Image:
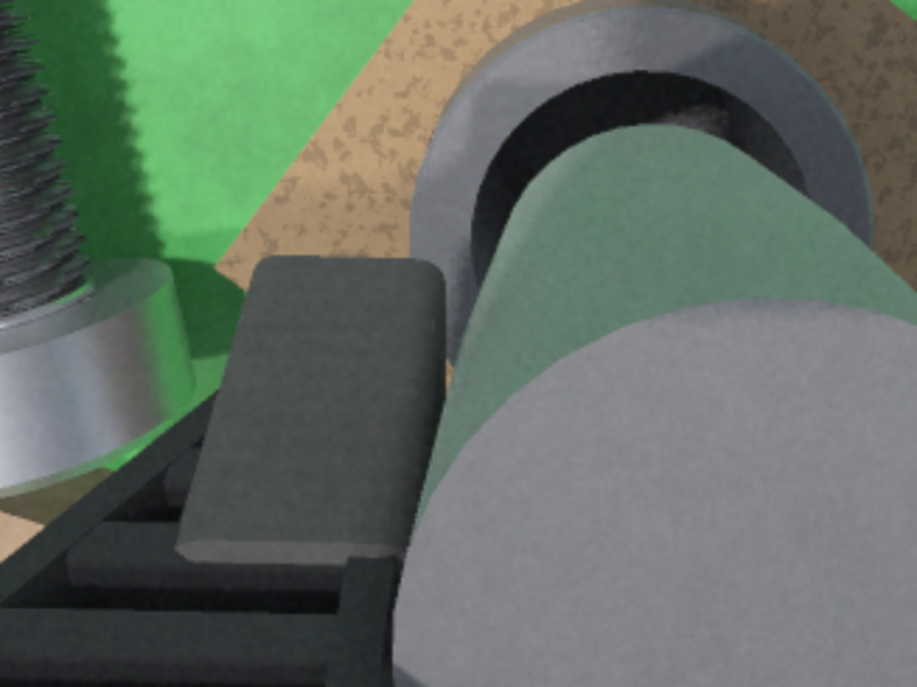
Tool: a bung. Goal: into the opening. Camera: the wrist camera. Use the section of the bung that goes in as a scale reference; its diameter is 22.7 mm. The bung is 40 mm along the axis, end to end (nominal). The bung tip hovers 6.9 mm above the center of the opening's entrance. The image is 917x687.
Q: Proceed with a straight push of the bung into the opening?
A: Yes. It's lined up and straight, so push it straight in.

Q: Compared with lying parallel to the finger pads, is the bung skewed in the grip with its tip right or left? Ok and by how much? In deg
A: 0 deg

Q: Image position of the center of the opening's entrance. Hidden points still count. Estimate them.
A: (643, 240)

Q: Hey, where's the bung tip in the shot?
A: (651, 276)

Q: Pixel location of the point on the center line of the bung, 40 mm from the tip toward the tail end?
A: (760, 650)

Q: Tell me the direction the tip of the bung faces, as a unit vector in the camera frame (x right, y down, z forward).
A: [-0.02, -0.15, 0.99]

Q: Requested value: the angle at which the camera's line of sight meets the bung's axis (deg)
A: 18 deg

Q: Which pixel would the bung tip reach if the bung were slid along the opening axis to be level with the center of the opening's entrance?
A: (642, 245)

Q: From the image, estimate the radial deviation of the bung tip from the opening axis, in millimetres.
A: 0.3 mm
